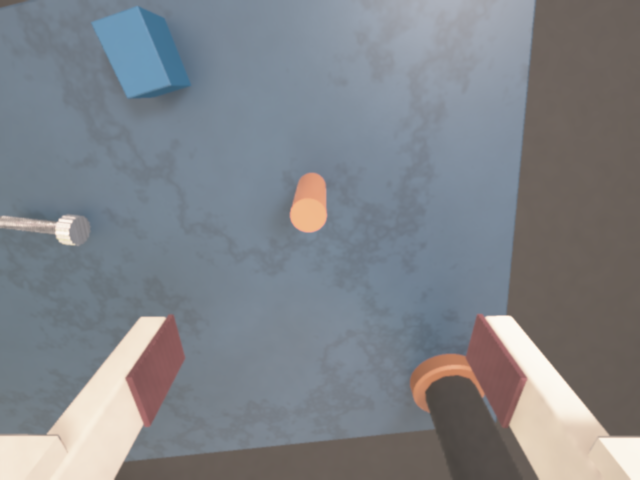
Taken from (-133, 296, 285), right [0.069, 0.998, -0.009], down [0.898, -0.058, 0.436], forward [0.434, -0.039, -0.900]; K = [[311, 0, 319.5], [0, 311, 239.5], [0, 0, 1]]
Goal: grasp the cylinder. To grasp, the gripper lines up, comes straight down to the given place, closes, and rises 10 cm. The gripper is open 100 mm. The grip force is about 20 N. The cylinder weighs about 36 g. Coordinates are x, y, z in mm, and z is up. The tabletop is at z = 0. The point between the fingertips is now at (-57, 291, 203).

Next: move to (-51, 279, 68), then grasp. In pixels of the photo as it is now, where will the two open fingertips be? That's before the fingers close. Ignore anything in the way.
(240, 212) and (374, 212)

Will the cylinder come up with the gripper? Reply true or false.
true

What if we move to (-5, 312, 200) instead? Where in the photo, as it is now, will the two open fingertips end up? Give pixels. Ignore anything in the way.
(263, 422) and (502, 422)

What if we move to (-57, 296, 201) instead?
(196, 331) and (481, 330)

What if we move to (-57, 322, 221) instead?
(256, 375) and (605, 375)

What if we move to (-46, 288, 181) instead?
(199, 318) and (435, 317)

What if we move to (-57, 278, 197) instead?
(151, 326) and (426, 326)

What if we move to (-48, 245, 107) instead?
(175, 243) and (330, 242)

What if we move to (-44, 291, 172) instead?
(216, 309) and (436, 308)

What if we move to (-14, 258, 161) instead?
(172, 343) and (361, 343)
